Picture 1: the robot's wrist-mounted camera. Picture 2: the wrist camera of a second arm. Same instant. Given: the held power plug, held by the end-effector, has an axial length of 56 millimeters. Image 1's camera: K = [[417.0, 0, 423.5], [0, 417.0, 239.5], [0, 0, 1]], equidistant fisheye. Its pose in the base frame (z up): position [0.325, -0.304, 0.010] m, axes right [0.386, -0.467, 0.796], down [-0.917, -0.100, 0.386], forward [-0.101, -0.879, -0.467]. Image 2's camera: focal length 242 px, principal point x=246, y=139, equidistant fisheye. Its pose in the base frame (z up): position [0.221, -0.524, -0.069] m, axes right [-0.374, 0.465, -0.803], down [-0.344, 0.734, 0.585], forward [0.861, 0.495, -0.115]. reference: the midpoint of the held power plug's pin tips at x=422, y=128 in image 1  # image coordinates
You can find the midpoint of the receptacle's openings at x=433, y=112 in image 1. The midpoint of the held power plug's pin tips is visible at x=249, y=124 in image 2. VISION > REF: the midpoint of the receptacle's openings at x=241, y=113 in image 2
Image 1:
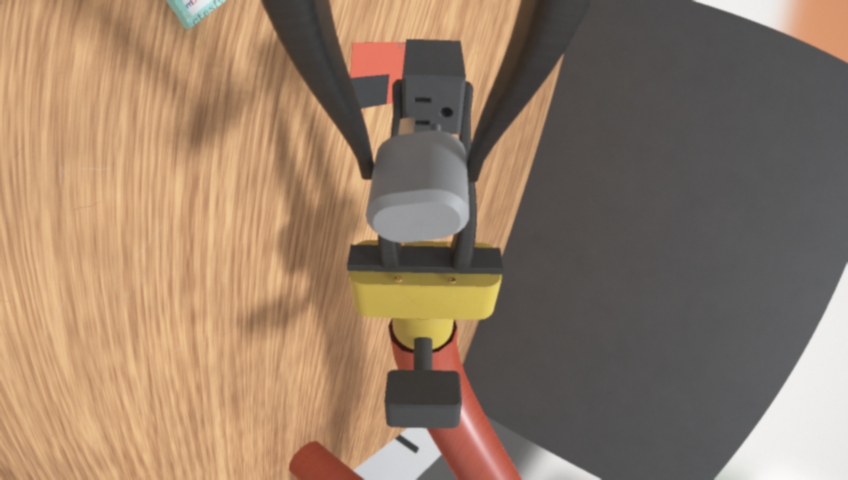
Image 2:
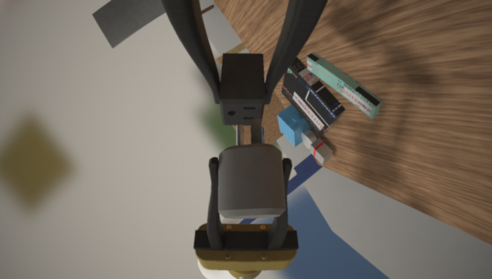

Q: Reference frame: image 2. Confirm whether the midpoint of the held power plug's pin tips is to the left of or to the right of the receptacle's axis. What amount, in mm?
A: 4.9 mm right
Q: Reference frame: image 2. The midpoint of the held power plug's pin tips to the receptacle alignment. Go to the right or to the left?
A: left
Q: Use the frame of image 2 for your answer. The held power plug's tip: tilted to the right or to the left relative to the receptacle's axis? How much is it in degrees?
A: 1° left
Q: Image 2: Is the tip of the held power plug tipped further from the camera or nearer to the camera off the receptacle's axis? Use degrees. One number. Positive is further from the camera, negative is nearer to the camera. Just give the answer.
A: -1
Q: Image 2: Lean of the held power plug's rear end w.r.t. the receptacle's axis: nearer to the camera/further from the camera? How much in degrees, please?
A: 1° further
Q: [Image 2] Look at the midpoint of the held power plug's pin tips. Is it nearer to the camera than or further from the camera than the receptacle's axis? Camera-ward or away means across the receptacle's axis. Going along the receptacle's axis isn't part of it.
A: nearer
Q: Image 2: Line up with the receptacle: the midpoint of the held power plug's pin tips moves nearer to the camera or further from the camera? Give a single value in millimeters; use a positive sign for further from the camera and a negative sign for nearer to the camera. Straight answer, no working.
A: +2.7
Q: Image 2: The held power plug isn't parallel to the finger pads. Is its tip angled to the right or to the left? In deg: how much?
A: 1° left
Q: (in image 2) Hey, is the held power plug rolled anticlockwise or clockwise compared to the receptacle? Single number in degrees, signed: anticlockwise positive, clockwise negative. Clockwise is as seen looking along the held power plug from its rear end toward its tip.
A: +13
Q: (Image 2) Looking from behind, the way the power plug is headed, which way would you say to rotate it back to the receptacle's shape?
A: Clockwise.
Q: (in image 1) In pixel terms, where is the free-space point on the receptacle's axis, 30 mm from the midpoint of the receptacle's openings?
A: x=433, y=154
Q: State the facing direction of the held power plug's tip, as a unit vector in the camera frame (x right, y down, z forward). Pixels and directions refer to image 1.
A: [0.03, -0.78, 0.63]
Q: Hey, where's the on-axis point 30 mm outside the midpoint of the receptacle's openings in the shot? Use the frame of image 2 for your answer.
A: x=241, y=157
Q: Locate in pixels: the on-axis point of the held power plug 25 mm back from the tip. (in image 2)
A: x=250, y=163
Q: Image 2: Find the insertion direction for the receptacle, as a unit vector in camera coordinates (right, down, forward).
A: [0.00, -0.91, 0.41]
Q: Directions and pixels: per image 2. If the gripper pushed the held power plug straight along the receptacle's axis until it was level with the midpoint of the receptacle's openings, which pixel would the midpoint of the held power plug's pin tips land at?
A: x=249, y=111
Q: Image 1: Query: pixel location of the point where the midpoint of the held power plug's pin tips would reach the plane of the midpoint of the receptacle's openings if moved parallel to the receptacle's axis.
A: x=422, y=116
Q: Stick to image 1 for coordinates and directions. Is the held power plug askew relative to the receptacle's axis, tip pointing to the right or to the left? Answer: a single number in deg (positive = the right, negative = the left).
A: +1
